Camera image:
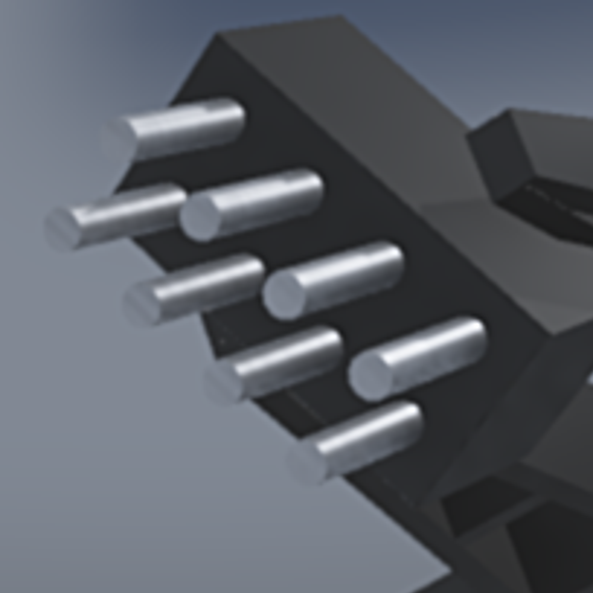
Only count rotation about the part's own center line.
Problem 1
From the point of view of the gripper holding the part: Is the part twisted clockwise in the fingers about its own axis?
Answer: yes
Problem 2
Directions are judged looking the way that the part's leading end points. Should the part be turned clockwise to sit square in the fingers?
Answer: no
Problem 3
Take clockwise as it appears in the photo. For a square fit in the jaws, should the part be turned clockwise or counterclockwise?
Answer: clockwise
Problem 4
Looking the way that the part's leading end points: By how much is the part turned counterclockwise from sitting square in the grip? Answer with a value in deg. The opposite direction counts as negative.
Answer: -20
